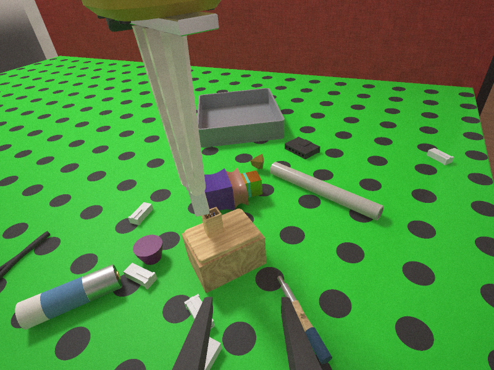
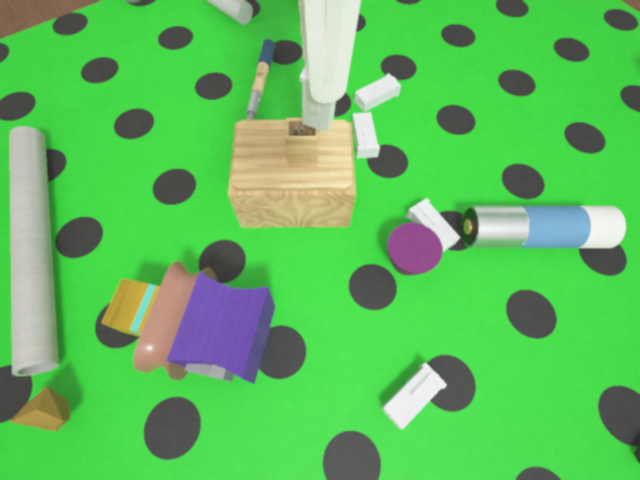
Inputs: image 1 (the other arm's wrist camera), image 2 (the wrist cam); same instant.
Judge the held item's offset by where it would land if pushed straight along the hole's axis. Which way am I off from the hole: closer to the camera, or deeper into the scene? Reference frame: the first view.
Closer to the camera.
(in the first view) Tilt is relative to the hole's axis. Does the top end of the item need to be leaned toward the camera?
Yes
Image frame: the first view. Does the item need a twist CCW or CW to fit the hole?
It needs a 20.2° twist CCW.
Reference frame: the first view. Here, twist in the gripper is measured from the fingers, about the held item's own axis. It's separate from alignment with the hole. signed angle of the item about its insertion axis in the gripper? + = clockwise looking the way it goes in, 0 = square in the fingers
+28.8°
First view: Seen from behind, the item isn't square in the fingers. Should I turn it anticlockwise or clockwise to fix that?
anticlockwise
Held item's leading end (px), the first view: (202,212)
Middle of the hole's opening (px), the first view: (211,213)
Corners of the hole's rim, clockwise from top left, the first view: (202,213), (215,208), (219,213), (206,219)
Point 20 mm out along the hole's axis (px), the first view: (207,193)
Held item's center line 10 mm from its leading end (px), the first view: (199,201)
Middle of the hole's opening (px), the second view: (302,128)
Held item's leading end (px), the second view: (318,120)
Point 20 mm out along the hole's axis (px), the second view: (300,89)
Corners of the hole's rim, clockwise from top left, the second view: (288,120), (315,120), (315,135), (288,135)
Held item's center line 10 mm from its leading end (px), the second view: (319,104)
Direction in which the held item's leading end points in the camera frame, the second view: [-0.04, 0.28, 0.96]
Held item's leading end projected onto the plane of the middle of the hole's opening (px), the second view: (317,127)
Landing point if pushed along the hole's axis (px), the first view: (203,216)
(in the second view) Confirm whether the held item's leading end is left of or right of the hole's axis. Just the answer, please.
Right
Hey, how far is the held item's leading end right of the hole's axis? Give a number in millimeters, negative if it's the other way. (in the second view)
6.4
